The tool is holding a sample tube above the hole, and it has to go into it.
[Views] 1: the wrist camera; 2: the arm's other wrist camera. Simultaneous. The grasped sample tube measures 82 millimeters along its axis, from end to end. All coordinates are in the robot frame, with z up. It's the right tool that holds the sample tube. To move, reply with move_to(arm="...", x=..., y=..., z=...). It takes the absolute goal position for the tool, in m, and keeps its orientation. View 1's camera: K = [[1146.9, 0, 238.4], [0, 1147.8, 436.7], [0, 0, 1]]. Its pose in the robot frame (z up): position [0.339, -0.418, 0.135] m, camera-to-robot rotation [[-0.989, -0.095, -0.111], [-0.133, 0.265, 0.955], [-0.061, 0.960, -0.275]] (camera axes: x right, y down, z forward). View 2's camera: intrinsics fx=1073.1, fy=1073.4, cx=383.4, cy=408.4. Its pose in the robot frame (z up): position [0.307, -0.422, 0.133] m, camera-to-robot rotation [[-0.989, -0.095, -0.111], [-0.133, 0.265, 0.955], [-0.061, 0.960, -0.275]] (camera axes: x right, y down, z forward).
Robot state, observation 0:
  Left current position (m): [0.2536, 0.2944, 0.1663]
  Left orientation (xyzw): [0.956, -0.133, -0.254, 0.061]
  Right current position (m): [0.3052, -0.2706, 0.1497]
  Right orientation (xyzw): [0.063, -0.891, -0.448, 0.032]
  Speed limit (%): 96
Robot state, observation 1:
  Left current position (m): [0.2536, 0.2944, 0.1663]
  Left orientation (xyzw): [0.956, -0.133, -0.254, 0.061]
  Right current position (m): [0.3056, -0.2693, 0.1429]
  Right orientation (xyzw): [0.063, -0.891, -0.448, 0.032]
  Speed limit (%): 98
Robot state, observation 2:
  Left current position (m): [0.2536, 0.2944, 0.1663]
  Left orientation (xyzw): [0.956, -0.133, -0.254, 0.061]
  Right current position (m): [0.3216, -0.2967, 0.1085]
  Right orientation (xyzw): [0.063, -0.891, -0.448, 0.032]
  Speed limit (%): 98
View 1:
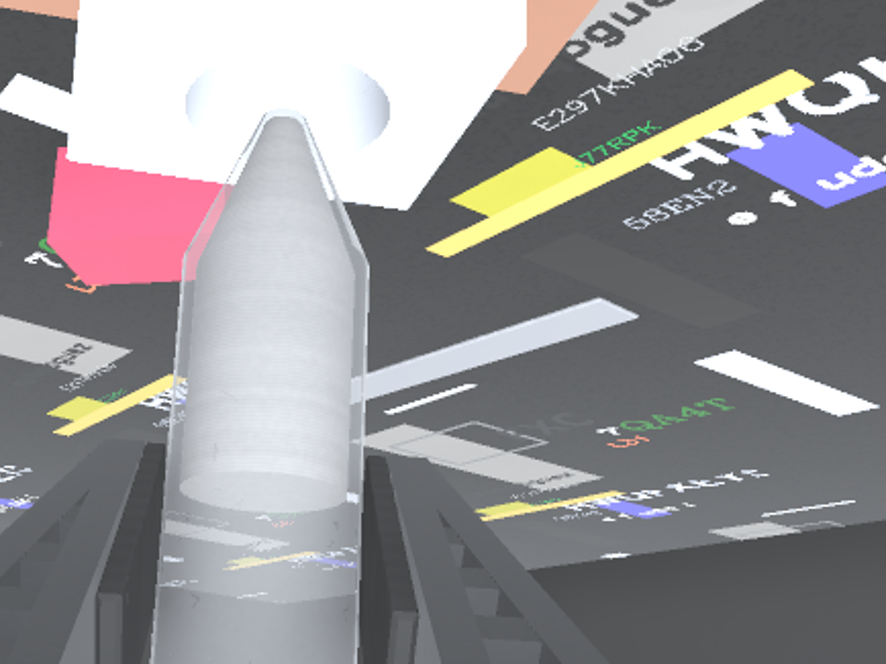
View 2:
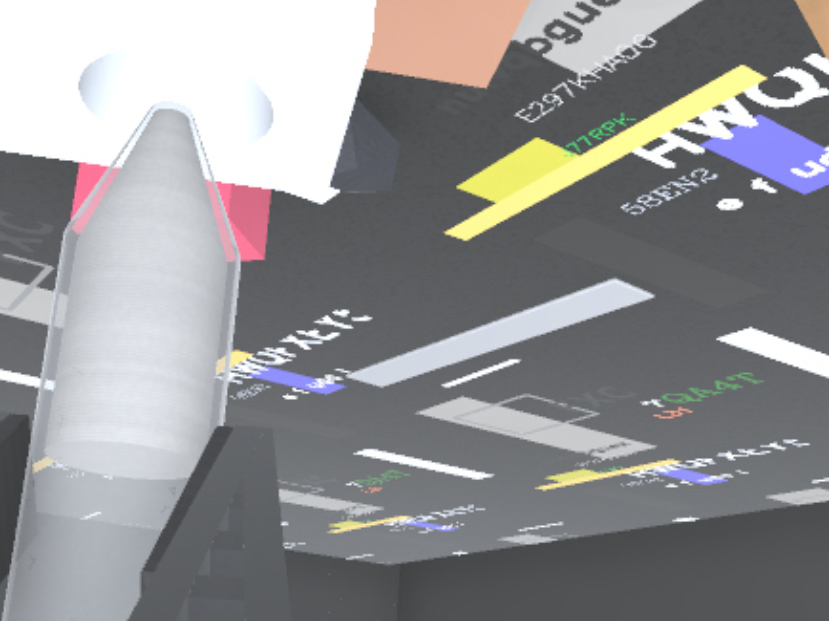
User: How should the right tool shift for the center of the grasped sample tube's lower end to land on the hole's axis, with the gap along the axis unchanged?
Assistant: move_to(arm="right", x=0.3211, y=-0.2958, z=0.1085)

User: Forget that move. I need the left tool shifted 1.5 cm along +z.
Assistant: move_to(arm="left", x=0.2536, y=0.2944, z=0.1813)
